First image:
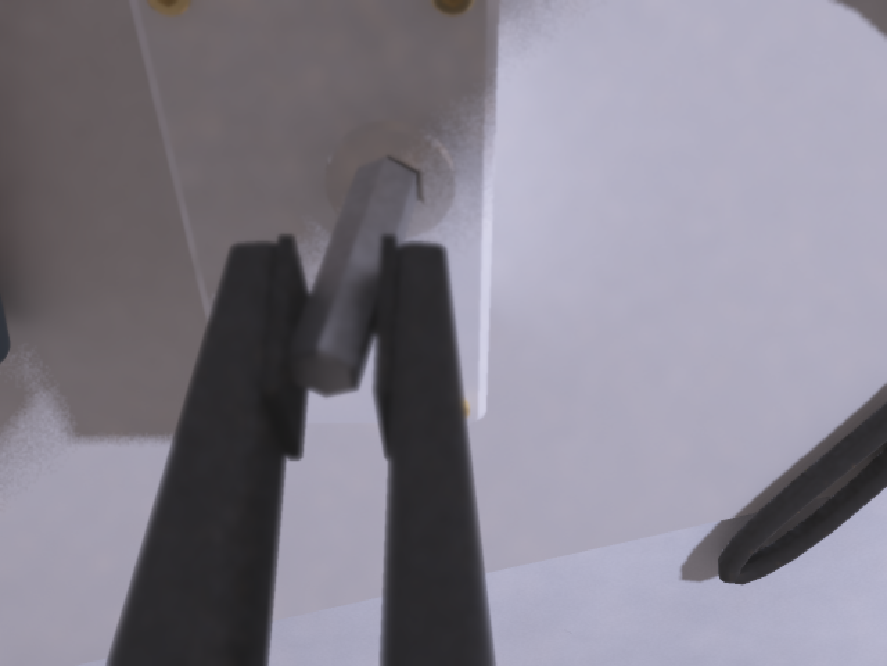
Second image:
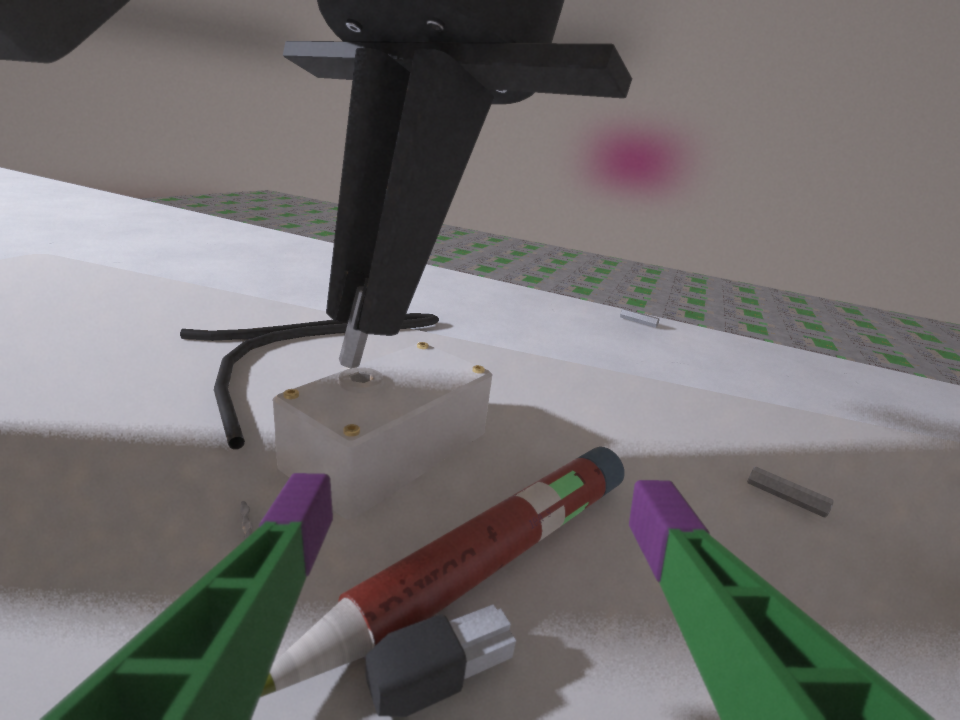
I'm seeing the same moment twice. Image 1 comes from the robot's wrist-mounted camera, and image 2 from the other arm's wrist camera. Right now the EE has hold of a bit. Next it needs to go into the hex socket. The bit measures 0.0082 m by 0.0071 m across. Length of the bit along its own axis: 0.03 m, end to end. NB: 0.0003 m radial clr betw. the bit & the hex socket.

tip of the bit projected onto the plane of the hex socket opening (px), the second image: (348, 381)
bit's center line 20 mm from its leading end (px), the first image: (347, 301)

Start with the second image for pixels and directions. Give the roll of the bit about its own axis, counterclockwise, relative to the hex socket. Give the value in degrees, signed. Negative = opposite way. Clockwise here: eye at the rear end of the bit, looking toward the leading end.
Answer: 0.0

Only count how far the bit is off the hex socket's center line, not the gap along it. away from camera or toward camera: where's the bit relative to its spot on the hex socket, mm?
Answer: toward camera, 3.6 mm

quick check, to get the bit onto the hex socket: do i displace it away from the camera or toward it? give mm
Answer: away from the camera, 3.6 mm

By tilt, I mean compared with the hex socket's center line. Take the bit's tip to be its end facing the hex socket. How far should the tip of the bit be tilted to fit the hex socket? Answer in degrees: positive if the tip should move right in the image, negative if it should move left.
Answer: +12.7°

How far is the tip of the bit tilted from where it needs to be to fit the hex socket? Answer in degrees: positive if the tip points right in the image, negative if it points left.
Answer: -12.7°
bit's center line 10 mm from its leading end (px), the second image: (354, 340)
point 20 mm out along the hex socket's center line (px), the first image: (381, 284)
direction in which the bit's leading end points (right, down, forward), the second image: [-0.33, 0.85, 0.41]
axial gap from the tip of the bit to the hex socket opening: 7.4 mm
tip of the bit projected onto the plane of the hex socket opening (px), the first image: (391, 148)
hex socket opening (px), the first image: (390, 187)
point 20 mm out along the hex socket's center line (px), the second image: (362, 329)
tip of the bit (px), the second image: (348, 363)

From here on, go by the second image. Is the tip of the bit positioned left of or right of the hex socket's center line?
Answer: left
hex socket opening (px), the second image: (361, 377)
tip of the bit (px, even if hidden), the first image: (388, 180)

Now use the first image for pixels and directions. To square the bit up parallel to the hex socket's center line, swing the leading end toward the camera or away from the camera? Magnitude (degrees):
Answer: 9.2° away

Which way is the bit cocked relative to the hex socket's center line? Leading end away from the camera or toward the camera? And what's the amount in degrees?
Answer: 9.2° toward
